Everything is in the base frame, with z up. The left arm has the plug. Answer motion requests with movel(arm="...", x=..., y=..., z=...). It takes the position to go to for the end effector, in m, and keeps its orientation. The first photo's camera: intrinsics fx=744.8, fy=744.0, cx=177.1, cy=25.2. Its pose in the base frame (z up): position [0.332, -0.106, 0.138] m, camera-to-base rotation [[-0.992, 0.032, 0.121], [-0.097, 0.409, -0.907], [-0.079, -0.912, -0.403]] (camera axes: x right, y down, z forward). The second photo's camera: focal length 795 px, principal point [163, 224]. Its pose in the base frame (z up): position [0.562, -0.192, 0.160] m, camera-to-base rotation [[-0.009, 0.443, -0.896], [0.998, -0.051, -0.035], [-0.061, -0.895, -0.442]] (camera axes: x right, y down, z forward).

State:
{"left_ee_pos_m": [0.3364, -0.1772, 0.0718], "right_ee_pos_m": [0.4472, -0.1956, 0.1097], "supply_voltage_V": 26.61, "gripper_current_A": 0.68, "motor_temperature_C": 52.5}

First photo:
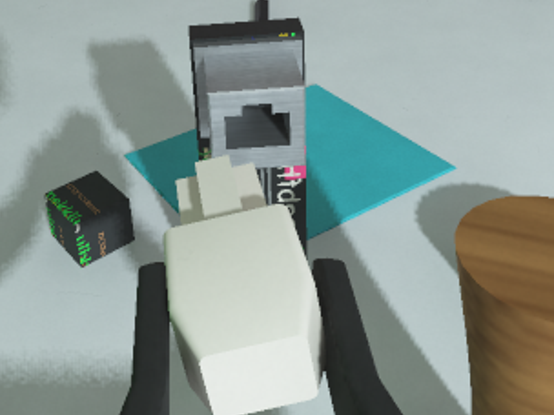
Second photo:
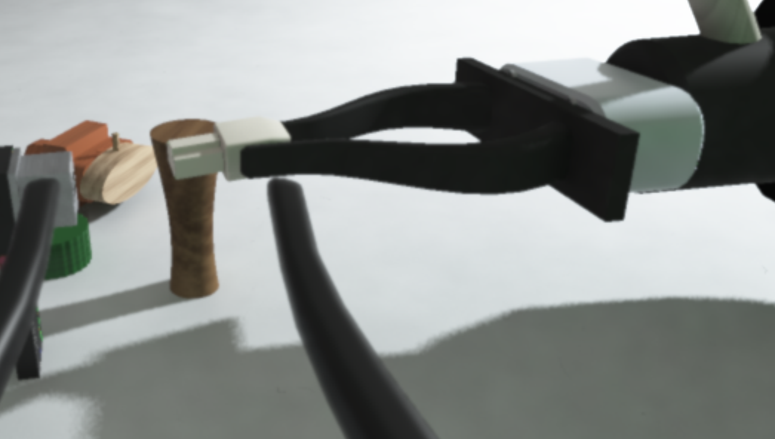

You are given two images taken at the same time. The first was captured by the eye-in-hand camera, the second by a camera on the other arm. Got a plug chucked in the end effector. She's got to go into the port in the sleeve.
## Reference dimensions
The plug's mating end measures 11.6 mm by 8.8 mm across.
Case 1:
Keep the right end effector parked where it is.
movel(arm="right", x=0.4472, y=-0.1956, z=0.1097)
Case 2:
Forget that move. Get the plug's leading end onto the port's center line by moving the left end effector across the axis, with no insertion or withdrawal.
movel(arm="left", x=0.3280, y=-0.1781, z=0.0624)
